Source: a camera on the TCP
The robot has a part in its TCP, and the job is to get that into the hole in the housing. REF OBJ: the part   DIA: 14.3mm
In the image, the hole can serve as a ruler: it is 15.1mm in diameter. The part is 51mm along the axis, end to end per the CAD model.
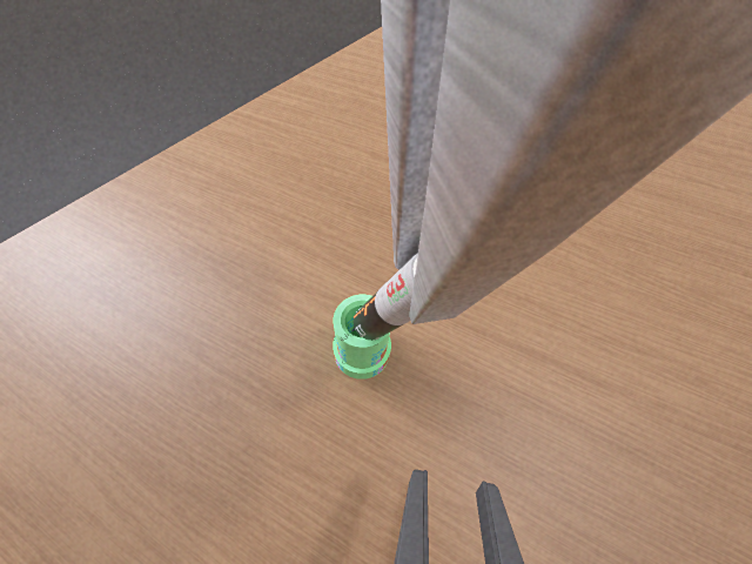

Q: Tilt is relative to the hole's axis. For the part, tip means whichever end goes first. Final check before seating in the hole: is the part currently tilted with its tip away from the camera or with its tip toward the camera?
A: It is tilted with its tip 11° away from the camera.

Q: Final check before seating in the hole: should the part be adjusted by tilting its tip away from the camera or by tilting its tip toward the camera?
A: It should be adjusted by tilting its tip 11° toward the camera.

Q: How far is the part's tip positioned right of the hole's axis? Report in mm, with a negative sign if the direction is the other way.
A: 3

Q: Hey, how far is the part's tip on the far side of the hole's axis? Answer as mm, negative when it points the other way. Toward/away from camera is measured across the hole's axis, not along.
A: -3

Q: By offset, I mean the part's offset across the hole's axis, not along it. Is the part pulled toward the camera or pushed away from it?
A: pulled

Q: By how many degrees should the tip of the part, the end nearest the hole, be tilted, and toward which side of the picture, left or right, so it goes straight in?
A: 18° to the right

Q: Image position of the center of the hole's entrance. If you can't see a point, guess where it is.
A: [362, 319]

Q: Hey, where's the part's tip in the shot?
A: [370, 322]

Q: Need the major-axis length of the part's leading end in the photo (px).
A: 36 px

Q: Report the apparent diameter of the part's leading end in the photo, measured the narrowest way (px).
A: 32 px

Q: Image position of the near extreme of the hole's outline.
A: [361, 336]

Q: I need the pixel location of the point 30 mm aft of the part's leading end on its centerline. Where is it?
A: [402, 299]

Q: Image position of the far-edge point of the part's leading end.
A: [371, 306]

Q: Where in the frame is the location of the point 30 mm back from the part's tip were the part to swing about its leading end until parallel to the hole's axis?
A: [372, 280]

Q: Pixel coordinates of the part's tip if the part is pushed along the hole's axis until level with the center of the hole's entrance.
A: [369, 325]

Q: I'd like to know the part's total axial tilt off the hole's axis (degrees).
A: 21°
